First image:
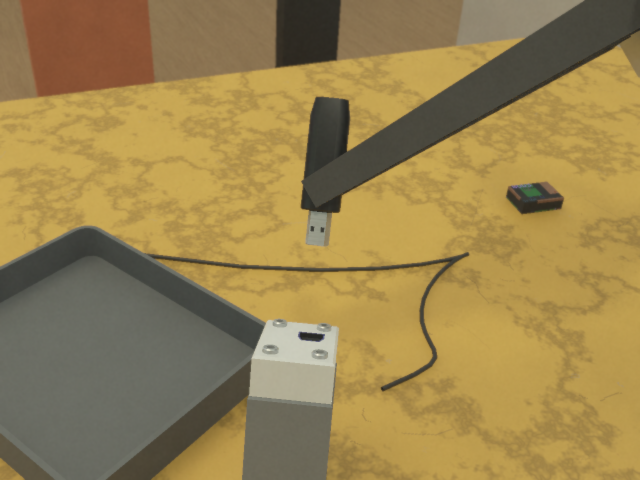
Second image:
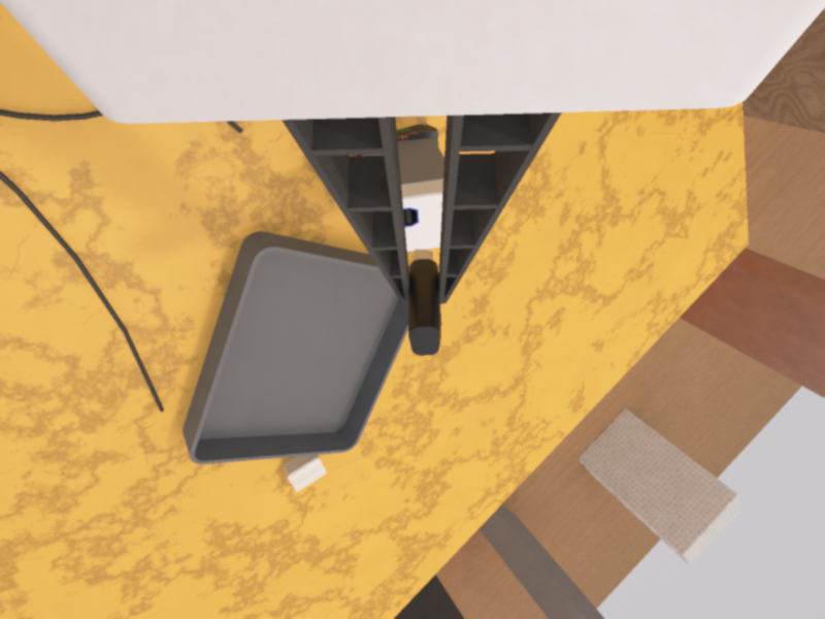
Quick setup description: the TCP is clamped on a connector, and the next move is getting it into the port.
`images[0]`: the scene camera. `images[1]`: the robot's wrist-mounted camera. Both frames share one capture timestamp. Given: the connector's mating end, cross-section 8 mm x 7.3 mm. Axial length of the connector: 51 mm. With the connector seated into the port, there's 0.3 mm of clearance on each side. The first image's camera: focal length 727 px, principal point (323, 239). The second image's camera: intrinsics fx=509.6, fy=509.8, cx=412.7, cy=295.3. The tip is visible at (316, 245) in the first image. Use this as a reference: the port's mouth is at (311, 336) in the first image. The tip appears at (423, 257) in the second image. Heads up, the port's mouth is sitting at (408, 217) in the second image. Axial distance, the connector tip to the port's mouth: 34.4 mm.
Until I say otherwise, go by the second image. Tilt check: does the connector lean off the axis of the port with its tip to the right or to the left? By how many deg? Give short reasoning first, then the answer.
Tip at (423, 257)
50 mm back along its center line: (425, 339)
If it were straight, that would be at (449, 338)
The difference has a component of 23.3 px to the left
At about 3.19 px/mm, that's 23.3 / 3.19 = 7.3 mm
Its rear end leans asin(7.3 / 50) = 8° that way, so its tip points to the right
Final answer: right, 8 degrees
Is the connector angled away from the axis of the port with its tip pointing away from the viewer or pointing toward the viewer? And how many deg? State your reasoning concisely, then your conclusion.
Tip at (423, 257)
50 mm back along its center line: (425, 339)
If it were straight, that would be at (449, 338)
The difference has a component of 5.5 px toward the viewer
At about 2.41 px/mm, that's 5.5 / 2.41 = 2.3 mm
Its rear end leans asin(2.3 / 50) = 3° that way, so its tip points away from the viewer
Final answer: away, 3 degrees
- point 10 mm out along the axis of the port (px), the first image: (313, 310)
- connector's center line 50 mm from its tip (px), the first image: (331, 102)
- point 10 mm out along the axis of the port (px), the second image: (412, 227)
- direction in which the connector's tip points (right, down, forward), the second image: [0.01, -0.57, 0.82]
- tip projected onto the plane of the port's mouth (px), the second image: (411, 218)
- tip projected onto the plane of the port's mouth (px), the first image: (308, 337)
